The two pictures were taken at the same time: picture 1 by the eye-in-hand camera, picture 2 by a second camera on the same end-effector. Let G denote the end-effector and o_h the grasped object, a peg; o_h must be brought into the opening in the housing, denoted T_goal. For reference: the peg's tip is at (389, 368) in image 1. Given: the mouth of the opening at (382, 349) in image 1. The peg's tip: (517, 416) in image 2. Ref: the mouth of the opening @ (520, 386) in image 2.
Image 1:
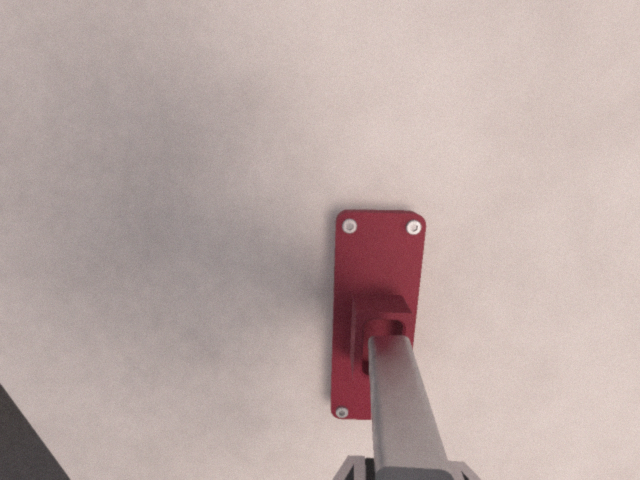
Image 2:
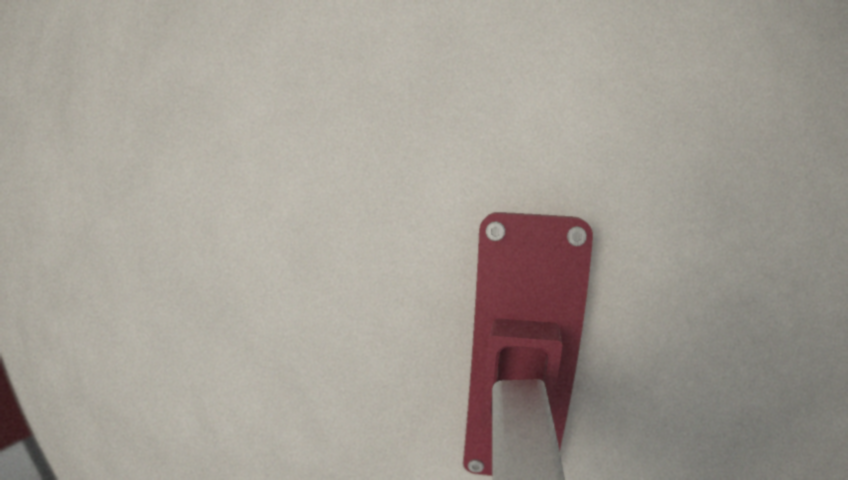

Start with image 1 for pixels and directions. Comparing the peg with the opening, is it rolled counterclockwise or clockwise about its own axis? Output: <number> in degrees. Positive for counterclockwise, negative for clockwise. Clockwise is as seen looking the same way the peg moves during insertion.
5
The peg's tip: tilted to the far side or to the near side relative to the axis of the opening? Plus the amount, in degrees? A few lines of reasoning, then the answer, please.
If it were straight, the peg would be seen about 39° from end-on
It's seen about 35° from end-on
Its tail end leans 39 - 35 = 4° to the near side, so its tip points to the far side
Answer: 4° to the far side
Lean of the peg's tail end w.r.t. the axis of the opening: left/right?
left
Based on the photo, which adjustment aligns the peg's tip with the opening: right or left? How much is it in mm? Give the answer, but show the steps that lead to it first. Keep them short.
Tip at (389, 368), opening at (382, 349)
Gap along the axis ≈ 13.7 mm
Pushed straight in, it lands at (382, 344)
Its miss has a component of 1.7 px right
Scale that way ≈ 2.52 px/mm
Offset = 1.7 / 2.52 = 0.7 mm
Answer: 0.7 mm left
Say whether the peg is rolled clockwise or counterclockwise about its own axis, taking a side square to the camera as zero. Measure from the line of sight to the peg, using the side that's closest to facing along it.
clockwise
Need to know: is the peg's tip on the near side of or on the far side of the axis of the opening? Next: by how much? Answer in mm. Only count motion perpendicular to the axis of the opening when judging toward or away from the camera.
2.2 mm to the near side
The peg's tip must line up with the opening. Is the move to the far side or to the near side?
far side
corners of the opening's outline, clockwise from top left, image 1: (365, 320), (404, 321), (398, 377), (361, 376)
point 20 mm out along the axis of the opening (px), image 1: (393, 386)
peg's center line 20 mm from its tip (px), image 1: (396, 411)
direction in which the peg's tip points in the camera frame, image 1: [0.13, -0.20, 0.97]
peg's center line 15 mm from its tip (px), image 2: (521, 450)
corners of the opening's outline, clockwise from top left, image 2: (499, 347), (549, 351), (538, 422), (492, 418)
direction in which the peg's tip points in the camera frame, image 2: [0.13, -0.20, 0.97]
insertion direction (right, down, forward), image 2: [0.23, -0.13, 0.96]
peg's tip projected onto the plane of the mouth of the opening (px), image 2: (519, 393)
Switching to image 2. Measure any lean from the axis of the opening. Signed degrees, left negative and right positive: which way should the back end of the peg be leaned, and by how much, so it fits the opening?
-6°
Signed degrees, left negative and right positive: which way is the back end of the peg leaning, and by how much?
+6°
